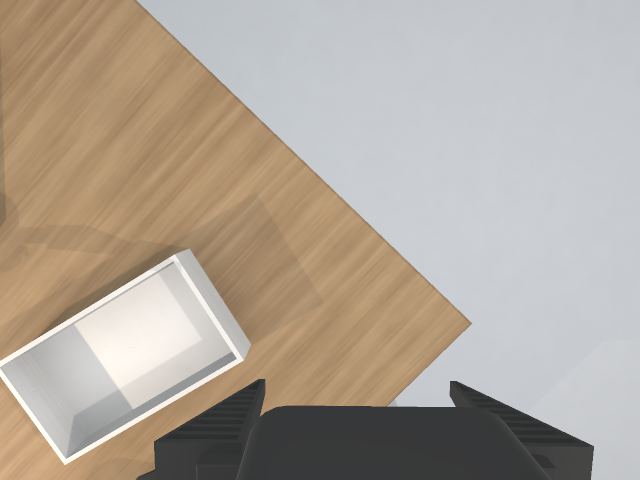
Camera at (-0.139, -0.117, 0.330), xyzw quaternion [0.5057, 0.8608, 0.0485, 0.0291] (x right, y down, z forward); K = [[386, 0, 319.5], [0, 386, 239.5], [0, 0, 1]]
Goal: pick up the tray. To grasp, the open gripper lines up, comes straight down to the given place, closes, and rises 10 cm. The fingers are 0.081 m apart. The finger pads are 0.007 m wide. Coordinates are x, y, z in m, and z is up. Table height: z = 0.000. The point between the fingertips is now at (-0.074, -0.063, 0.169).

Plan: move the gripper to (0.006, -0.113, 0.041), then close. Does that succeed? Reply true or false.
false

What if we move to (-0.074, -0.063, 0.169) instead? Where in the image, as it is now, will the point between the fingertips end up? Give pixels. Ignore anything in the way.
(357, 387)

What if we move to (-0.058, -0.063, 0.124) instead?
(335, 372)
